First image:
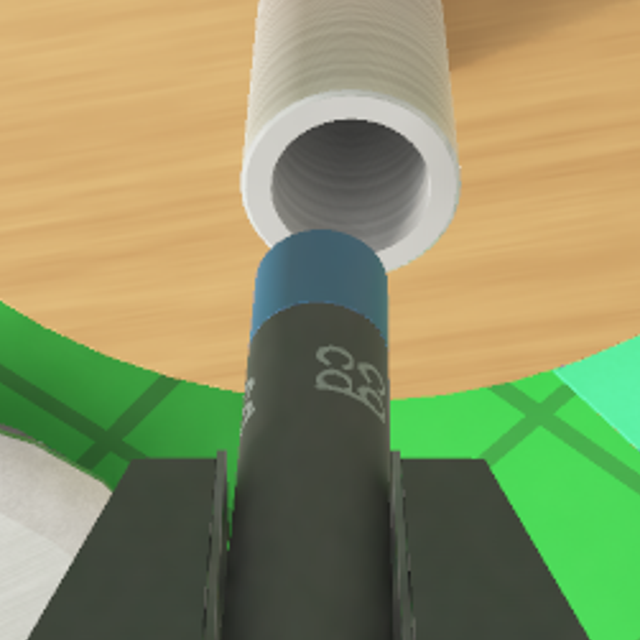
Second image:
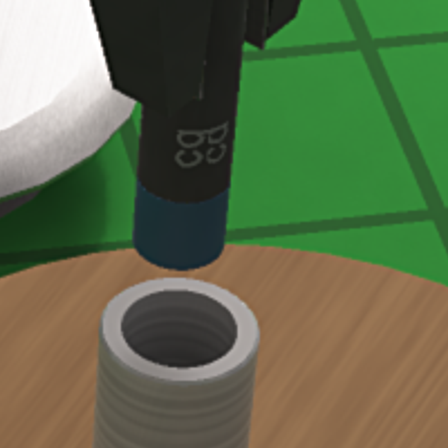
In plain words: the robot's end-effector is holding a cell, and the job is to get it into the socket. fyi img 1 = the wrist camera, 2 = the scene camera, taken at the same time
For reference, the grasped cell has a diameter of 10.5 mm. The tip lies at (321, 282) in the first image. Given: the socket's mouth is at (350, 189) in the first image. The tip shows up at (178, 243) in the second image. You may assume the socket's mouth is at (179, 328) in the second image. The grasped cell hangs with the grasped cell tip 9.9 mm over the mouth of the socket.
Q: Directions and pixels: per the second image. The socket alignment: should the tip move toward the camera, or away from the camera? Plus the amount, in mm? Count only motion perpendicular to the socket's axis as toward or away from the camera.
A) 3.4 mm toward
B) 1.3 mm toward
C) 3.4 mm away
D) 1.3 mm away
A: A
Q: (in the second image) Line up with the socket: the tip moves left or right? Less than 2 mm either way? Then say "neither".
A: neither
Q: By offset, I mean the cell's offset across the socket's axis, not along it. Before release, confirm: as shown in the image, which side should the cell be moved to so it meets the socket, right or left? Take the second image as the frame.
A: Right
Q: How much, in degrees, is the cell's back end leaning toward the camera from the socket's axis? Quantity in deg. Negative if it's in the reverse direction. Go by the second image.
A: -0.6
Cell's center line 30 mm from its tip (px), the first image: (310, 545)
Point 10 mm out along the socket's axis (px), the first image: (351, 255)
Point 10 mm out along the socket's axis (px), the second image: (184, 262)
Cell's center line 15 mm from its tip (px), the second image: (186, 138)
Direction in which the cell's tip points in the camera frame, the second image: [-0.03, 0.75, 0.66]
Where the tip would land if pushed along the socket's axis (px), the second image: (173, 308)
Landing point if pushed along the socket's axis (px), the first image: (323, 215)
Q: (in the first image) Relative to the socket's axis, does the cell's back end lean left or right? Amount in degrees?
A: Left, 0.7 degrees
